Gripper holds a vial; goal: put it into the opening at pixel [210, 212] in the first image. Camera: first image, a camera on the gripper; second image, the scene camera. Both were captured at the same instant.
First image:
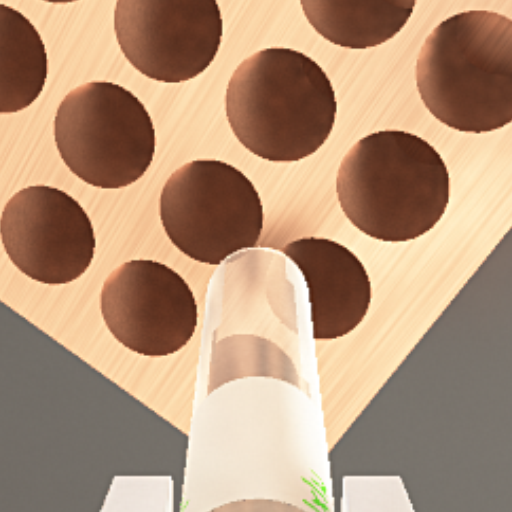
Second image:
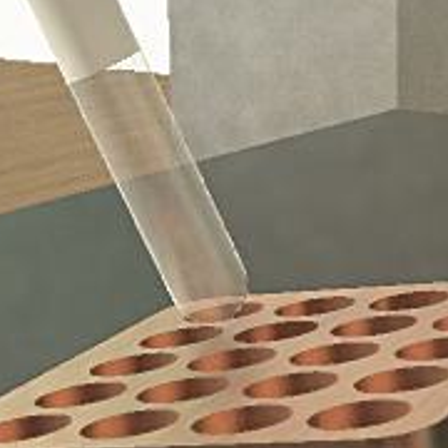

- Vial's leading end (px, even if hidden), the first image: [257, 281]
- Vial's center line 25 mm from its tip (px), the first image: [257, 342]
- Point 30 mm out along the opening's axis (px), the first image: [141, 275]
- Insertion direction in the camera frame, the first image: [0.27, -0.37, 0.89]
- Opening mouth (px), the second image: [275, 331]
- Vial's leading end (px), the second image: [225, 319]
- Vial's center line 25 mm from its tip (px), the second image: [169, 203]
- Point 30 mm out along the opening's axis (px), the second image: [250, 176]
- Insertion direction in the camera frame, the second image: [0.13, 0.93, 0.33]
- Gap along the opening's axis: 0.0022 m
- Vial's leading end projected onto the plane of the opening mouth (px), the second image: [227, 330]
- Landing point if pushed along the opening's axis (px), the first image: [261, 276]
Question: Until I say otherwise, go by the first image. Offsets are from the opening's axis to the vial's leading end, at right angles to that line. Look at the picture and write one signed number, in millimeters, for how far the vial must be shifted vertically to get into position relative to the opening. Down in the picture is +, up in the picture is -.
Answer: -9.8 mm
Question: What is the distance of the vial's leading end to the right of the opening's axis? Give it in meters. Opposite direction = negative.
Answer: 0.0082
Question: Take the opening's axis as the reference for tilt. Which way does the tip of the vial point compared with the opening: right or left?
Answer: Left
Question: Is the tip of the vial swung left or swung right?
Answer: It's swung left.
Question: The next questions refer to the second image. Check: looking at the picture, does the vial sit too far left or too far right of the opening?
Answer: Too far left
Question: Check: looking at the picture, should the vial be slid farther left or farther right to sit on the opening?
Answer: Farther right
